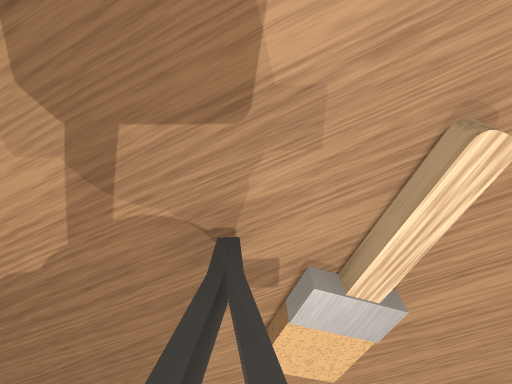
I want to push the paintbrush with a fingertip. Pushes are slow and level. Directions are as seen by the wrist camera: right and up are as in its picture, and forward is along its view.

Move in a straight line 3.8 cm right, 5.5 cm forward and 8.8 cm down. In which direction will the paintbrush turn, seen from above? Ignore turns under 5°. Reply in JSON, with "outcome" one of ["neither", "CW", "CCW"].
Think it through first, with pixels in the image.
The push goes from (229, 251) to (300, 378).
In the image, it goes mostly down.
The center of mass is at (349, 299).
The push's line passes left of the center of mass.
Pushing down, left of the center of mass, turns it counterclockwise.
Answer: {"outcome": "CCW"}

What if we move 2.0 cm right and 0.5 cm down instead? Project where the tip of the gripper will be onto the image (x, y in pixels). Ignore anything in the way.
(279, 263)

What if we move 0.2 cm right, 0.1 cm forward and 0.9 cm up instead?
(235, 228)
